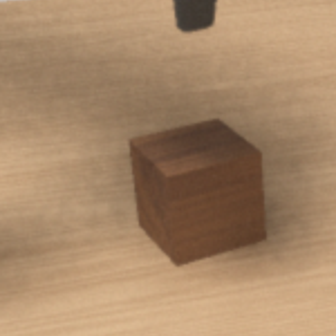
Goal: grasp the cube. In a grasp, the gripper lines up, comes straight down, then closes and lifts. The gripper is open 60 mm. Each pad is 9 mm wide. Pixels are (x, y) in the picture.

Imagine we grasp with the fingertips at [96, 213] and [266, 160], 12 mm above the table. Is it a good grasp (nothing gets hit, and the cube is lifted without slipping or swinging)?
Yes
